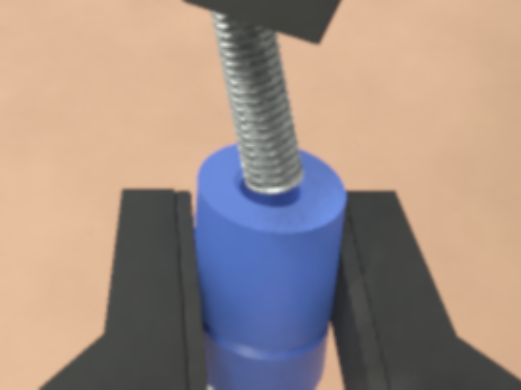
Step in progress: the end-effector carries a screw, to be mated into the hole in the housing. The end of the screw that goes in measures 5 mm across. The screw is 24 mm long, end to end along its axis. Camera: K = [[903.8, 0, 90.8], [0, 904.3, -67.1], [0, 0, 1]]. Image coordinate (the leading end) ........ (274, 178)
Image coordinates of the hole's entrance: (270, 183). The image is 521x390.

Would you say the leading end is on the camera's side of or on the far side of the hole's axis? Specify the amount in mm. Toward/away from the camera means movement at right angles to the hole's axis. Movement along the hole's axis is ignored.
15.6 mm to the camera's side
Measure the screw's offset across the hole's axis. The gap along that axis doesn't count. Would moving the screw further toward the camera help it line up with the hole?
No
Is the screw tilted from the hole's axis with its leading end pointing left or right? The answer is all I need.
Right
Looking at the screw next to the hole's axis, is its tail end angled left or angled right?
Left
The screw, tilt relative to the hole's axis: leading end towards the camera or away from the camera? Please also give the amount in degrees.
4° towards
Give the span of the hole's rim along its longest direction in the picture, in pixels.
61
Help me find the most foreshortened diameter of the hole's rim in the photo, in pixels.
36
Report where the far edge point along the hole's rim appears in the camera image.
(272, 166)
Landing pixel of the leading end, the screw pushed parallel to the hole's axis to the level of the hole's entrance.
(264, 292)
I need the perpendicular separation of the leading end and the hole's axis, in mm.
15.6
